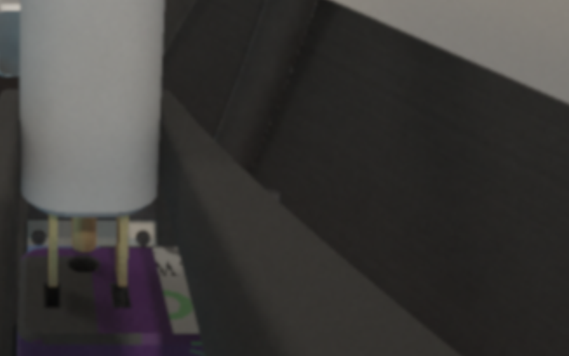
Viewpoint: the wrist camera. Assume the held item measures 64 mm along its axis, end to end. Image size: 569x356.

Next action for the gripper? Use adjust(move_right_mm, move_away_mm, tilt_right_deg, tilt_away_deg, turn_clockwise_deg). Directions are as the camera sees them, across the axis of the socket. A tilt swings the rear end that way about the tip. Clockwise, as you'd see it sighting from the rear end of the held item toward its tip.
adjust(0.0, 0.0, 0, 0, 0)
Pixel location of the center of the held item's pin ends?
(85, 263)
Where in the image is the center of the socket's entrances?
(85, 280)
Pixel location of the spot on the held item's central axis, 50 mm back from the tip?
(89, 13)
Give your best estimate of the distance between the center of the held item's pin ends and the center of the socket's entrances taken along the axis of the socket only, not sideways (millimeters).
3.6 mm
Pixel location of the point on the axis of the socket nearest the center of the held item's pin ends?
(85, 263)
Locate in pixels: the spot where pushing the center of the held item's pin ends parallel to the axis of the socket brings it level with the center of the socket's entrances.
(85, 280)
